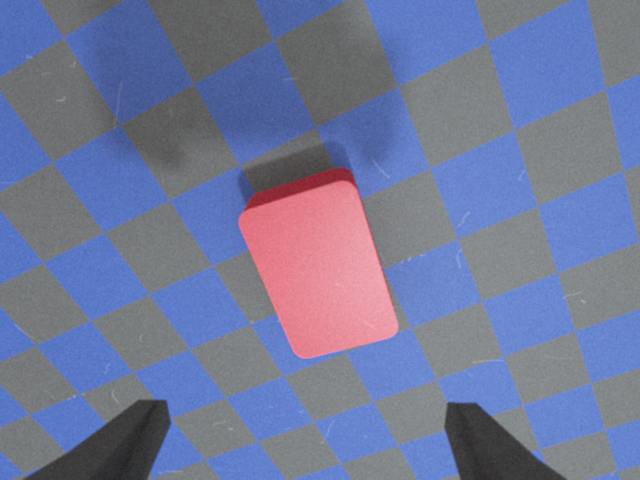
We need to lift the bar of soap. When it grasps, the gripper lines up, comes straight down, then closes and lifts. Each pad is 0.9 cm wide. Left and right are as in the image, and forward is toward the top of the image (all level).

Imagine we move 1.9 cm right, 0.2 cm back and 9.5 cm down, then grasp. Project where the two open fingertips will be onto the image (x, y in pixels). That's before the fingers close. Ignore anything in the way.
[276, 265] and [434, 265]

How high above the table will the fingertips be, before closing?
0.6 cm

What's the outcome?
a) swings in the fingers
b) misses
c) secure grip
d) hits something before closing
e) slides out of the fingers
d
